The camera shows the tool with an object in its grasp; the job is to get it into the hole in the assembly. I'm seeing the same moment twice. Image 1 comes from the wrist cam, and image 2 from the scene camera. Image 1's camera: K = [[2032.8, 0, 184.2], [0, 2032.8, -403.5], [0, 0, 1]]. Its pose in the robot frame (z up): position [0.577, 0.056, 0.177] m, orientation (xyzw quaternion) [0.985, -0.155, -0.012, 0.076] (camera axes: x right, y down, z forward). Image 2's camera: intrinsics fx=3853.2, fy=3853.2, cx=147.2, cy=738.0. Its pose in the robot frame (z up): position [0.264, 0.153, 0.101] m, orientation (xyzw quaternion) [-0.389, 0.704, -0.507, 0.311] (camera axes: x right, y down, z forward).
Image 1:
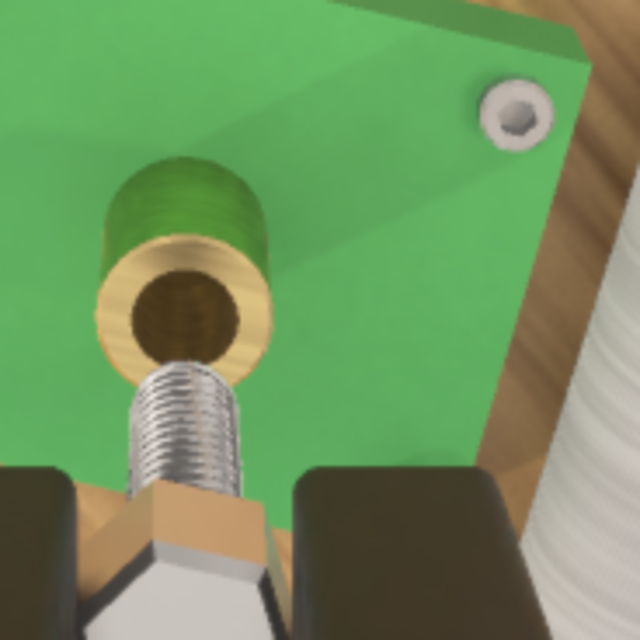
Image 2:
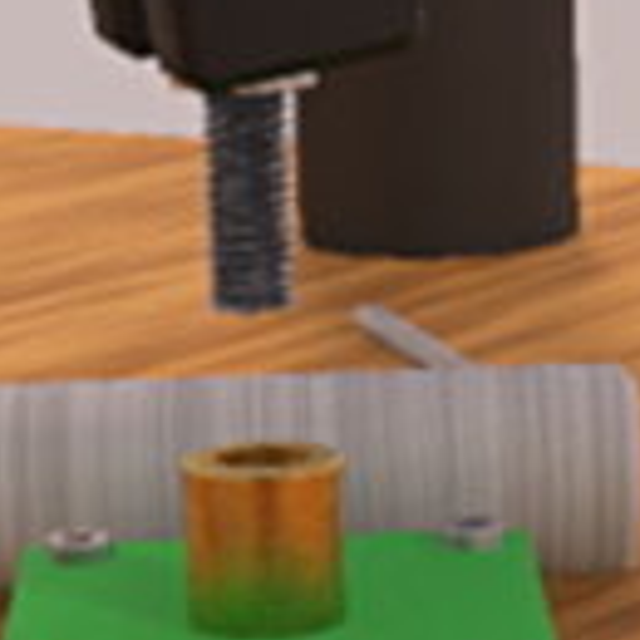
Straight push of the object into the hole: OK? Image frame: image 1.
Yes. It's lined up and straight, so slide it straight in.
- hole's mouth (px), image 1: (184,320)
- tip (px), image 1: (184,407)
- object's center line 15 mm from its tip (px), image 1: (184,530)
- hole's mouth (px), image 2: (261,457)
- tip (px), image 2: (252,308)
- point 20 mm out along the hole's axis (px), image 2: (253,234)
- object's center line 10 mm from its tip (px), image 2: (248,195)
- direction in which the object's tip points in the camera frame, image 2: [0.04, 0.96, 0.29]
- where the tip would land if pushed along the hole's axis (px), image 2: (257,457)
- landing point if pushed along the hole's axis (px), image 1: (184,316)
